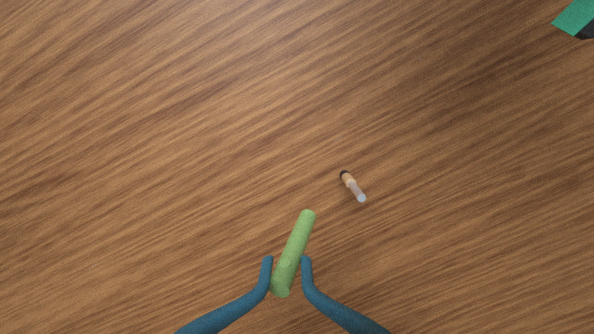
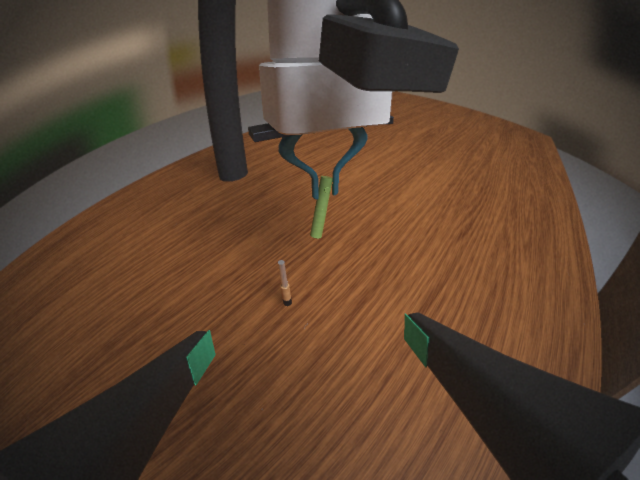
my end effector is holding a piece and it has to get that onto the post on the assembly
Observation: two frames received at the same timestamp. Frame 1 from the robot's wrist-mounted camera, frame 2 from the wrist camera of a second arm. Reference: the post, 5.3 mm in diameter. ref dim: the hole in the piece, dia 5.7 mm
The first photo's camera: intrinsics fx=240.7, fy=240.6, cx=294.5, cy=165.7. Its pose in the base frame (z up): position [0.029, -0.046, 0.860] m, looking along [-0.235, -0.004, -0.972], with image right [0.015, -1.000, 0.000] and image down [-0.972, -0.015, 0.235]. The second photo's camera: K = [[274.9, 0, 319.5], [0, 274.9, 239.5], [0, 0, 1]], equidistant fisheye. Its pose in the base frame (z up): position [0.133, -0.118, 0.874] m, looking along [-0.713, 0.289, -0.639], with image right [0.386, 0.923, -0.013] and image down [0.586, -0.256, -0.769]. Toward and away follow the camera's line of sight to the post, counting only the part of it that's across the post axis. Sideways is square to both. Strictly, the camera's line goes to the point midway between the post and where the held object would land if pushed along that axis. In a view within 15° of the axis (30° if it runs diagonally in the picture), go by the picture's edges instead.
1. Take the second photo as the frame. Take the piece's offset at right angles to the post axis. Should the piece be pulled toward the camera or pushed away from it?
pulled

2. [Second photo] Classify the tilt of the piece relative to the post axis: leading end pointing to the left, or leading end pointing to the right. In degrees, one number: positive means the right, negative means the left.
-13

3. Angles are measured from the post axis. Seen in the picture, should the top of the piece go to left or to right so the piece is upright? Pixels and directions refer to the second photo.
left

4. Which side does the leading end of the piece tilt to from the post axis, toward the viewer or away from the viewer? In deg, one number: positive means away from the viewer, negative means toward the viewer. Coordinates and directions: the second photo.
-16

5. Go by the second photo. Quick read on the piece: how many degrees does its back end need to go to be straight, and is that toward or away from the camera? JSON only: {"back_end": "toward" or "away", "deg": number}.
{"back_end": "toward", "deg": 16}
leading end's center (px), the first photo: [308, 216]
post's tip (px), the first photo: [361, 198]
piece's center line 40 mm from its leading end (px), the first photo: [286, 270]
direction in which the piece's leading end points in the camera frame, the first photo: [0.29, -0.41, 0.86]
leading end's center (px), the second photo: [315, 236]
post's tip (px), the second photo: [281, 262]
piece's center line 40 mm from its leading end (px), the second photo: [324, 189]
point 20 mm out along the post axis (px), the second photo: [278, 243]
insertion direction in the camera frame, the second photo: [0.01, 0.77, 0.64]
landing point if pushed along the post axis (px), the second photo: [316, 245]
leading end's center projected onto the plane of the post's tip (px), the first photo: [307, 208]
